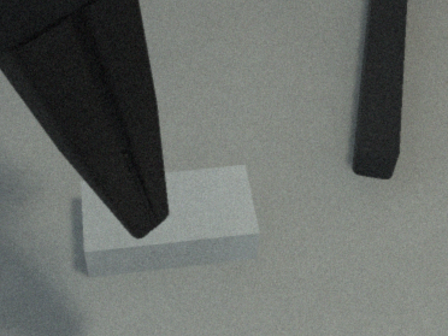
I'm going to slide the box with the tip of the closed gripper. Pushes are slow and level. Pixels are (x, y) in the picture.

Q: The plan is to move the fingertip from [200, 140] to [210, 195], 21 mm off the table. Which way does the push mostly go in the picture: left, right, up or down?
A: down

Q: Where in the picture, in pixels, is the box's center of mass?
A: [168, 219]

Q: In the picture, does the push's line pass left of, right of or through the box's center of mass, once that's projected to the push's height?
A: Right of it

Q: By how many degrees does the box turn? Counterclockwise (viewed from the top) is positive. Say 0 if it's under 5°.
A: -18
